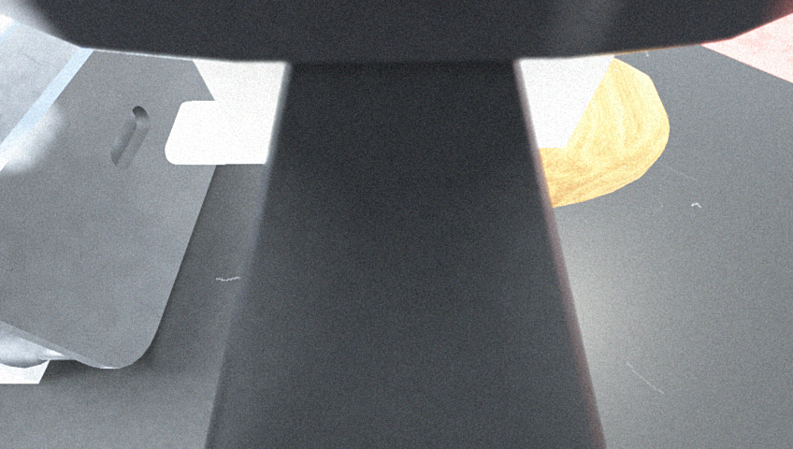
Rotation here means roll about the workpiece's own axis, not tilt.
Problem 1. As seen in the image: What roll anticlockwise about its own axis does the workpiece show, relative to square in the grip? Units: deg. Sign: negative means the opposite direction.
0
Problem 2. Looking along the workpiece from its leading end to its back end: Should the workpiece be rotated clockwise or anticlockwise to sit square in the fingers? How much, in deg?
0 deg
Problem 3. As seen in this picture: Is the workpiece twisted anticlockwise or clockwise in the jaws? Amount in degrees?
0 deg
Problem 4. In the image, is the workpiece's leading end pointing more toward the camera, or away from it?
Away
